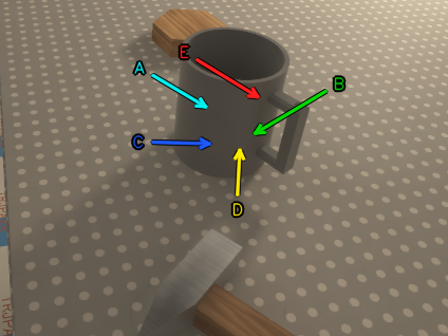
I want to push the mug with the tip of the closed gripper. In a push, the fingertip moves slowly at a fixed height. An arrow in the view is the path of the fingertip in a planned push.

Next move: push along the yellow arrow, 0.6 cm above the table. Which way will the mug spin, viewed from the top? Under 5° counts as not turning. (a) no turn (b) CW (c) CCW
c

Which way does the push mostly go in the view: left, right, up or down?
up
